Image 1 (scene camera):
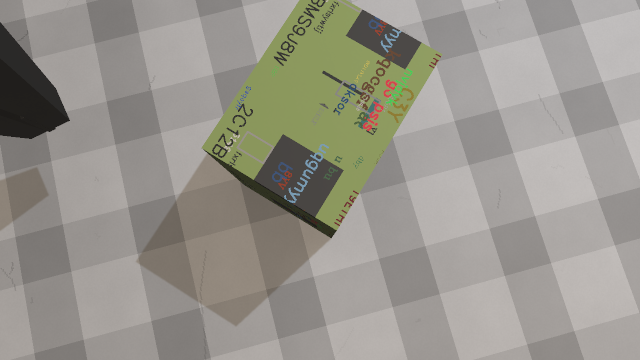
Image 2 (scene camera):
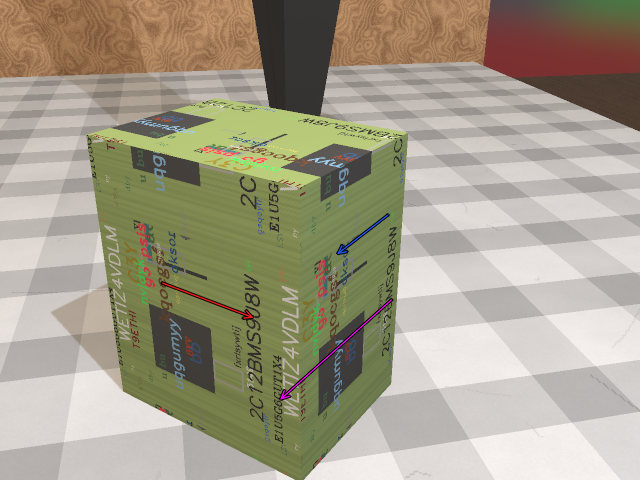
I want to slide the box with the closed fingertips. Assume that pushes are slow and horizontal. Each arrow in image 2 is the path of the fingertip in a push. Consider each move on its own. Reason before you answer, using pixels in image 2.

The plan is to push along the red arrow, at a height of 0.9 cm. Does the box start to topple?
Center of mass: (254, 272)
Path: (162, 282) to (252, 317)
The push is 0.9 cm up, and the edge of the base is 3.8 cm past the center of mass.
Tipping takes table friction over about 4.2, and most tables have less.
Answer: No.

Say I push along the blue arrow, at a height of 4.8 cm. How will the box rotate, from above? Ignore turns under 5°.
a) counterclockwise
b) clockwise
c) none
Center of mass: (254, 272)
Path: (387, 214) to (338, 253)
Looking along the push, its line passes 2.1 cm left of the center of mass.
Pushing on the left turns it clockwise.
Answer: b
